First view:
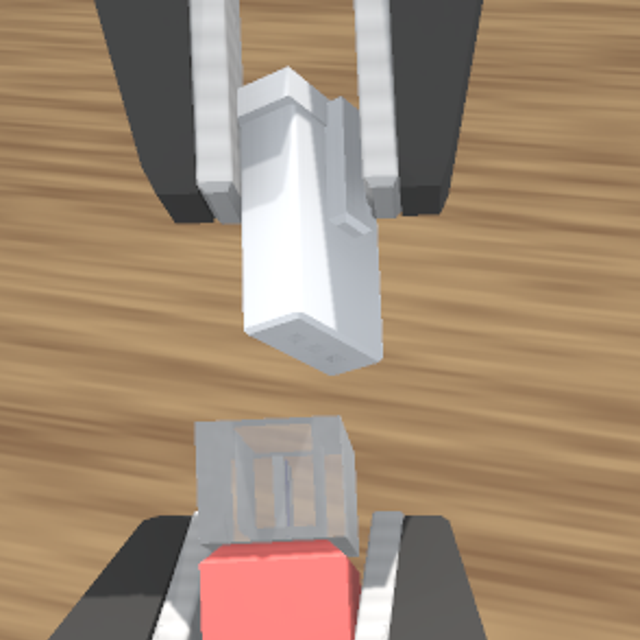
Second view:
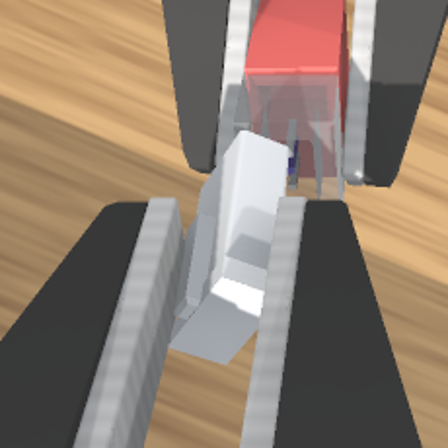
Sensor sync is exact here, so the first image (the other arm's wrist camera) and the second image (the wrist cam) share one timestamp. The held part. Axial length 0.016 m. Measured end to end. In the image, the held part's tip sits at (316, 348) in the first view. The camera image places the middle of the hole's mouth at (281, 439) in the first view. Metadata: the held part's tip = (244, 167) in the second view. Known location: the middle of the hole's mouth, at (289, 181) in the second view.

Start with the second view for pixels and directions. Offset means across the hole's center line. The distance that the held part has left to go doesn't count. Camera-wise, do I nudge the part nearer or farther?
farther
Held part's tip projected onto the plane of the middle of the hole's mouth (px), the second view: (250, 135)
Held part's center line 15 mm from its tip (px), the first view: (309, 136)
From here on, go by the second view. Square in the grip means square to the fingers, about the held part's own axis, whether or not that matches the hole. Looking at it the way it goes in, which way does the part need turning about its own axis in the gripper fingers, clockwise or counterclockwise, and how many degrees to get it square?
32° counterclockwise
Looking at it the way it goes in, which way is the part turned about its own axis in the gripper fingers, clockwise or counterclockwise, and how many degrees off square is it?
32° clockwise
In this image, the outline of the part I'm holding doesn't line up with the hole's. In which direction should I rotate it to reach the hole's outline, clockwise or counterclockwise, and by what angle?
Counterclockwise, 32°.
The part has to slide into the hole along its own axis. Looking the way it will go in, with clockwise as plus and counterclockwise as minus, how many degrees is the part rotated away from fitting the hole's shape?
+32°
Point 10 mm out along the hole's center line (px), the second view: (279, 255)
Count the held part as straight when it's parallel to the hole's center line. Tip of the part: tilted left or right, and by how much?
Left by 2°
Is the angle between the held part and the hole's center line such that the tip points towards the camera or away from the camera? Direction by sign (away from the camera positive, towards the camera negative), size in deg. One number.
-8
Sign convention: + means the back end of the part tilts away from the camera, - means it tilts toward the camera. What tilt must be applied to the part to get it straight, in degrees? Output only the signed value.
-8
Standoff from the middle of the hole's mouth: 4.6 mm
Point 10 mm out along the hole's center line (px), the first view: (275, 292)
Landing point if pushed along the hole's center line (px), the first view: (319, 420)
